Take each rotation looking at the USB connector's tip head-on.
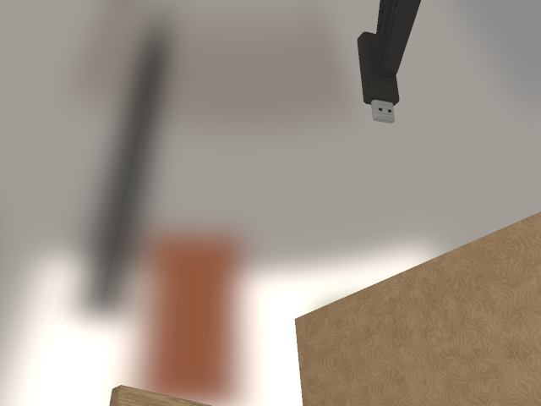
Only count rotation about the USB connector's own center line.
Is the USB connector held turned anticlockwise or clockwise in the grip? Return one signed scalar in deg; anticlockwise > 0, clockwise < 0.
-17
